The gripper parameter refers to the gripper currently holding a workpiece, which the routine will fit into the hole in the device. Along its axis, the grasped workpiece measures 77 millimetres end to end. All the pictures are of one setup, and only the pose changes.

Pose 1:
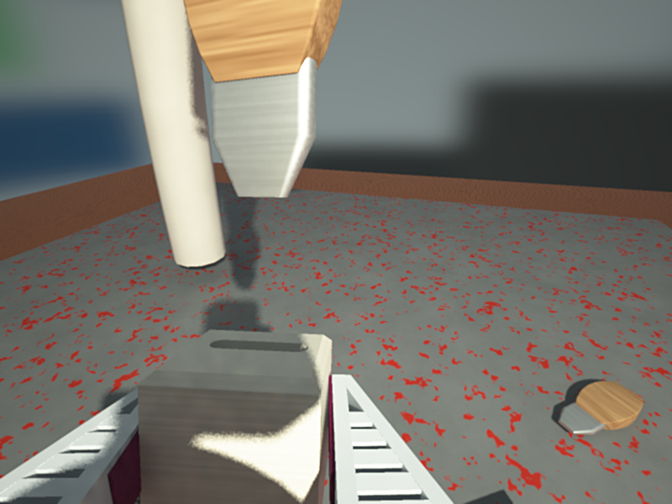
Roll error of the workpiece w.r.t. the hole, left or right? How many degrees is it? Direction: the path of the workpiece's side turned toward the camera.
left, 17°

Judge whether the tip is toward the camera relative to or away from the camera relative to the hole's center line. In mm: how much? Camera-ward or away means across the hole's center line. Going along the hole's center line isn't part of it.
toward, 8.0 mm

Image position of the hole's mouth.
(259, 345)

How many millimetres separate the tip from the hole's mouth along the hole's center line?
36.8 mm

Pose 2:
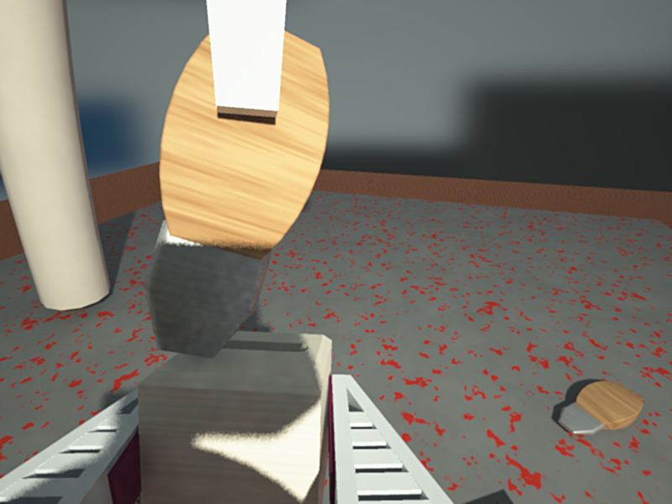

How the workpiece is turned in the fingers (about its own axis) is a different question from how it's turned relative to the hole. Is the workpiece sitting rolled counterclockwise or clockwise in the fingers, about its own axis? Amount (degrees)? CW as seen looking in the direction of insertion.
counterclockwise, 4°

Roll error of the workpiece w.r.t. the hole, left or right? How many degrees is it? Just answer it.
right, 24°

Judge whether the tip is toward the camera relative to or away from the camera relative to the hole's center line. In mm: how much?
toward, 5.6 mm

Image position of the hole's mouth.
(259, 345)

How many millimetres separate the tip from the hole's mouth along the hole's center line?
1.8 mm
